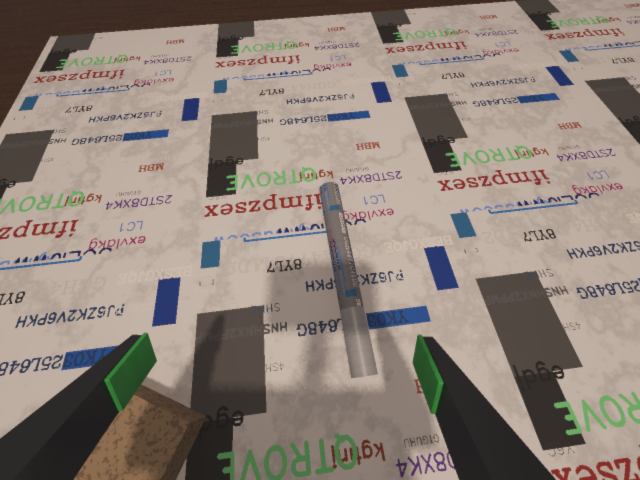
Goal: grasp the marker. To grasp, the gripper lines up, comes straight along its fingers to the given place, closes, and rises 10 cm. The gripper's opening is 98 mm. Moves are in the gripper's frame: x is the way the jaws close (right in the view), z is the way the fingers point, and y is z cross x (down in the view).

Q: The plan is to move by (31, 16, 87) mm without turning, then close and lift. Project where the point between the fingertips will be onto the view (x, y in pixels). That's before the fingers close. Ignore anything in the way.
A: (347, 268)

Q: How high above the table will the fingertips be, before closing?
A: 13 mm

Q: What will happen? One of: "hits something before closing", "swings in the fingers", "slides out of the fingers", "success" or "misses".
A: success

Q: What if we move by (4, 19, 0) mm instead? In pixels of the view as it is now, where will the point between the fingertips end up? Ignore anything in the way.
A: (294, 383)

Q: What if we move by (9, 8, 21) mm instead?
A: (309, 325)

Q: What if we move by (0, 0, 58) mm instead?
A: (296, 269)

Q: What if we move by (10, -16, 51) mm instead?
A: (313, 249)
